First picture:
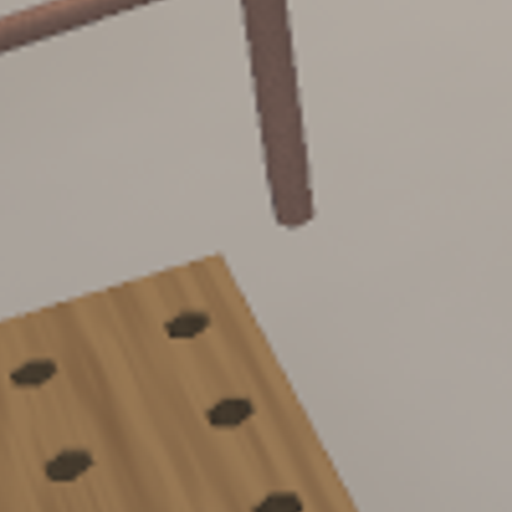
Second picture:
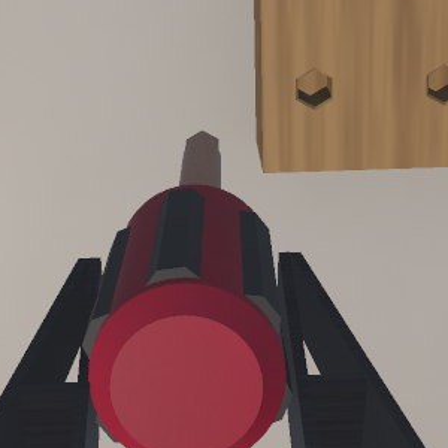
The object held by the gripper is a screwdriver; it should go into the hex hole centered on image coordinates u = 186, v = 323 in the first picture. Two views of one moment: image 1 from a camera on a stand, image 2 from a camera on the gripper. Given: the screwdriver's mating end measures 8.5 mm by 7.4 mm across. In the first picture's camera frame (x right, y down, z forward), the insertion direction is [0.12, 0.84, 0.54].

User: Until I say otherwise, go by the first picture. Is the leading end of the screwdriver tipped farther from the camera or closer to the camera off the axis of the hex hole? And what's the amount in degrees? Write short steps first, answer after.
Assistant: If it were straight, the screwdriver would be seen about 58° from end-on
It's seen about 53° from end-on
Its tail end leans 58 - 53 = 5° closer to the camera, so its leading end points farther from the camera
So: Farther, 5°
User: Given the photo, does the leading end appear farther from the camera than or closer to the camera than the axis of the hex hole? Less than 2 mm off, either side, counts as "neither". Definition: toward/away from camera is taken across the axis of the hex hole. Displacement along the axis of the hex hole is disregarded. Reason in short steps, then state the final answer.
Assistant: The first picture: leading end at (294, 217), hex hole at (186, 323)
The second picture: leading end at (202, 147), hex hole at (315, 88)
Let g be the gap along the axis, d the offset away from the first picture's camera, and s the offset to the right in the first picture
s ≈ 25.3 mm
In the first picture it looks 15.6 mm out along the axis: 0.83 g + 0.56 d - 0.02 s = 15.6
In the second picture it looks 2.4 mm out along the axis: 0.3 g + 0.82 d - 0.49 s = 2.4
Solving: g = 9.6 mm, d = 14.5 mm
So: Farther
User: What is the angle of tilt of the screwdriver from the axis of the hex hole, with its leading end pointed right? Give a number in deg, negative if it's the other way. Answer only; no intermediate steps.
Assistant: -3
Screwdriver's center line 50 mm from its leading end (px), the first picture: (264, 7)
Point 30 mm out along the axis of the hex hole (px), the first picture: (155, 196)
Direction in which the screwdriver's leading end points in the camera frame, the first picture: [0.05, 0.80, 0.60]
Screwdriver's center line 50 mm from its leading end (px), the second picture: (198, 211)
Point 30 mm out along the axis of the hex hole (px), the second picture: (332, 128)
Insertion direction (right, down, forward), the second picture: [-0.02, -0.26, 0.96]
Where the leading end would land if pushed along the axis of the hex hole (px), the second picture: (201, 134)
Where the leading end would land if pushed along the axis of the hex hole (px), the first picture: (302, 256)
